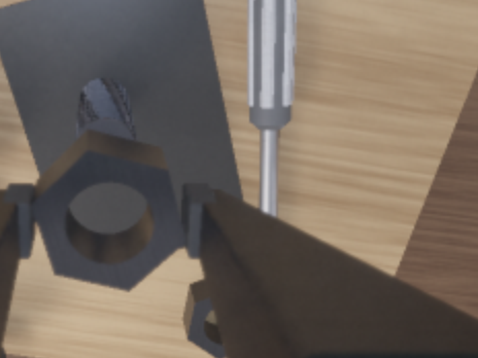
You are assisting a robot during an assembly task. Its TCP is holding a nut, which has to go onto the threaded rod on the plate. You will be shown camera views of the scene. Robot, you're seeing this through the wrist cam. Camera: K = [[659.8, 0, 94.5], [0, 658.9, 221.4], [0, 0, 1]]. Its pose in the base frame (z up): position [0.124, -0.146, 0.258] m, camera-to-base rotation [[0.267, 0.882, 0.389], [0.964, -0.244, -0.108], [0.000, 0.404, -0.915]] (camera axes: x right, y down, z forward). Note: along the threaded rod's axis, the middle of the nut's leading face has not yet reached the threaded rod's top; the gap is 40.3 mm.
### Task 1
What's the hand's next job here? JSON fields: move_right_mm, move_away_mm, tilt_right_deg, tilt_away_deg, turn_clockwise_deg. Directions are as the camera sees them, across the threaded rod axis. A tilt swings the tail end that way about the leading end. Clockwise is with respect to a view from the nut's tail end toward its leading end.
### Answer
{"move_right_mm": 0.2, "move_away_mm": 0.0, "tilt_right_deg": 0, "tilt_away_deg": 0, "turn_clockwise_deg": 0}
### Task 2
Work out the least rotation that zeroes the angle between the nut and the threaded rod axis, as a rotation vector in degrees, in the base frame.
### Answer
[0, 0, 0]
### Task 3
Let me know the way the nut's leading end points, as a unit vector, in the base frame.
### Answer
[0.00, 0.00, -1.00]
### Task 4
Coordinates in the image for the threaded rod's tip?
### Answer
(106, 148)
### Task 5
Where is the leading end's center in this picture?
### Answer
(108, 196)
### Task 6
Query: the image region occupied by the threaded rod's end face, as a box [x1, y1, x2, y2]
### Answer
[77, 120, 135, 176]
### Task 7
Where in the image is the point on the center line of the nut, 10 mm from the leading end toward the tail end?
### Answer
(108, 212)
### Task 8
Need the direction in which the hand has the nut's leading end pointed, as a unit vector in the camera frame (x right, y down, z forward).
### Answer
[0.00, -0.40, 0.91]
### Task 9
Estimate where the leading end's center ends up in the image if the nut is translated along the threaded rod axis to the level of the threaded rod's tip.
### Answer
(105, 148)
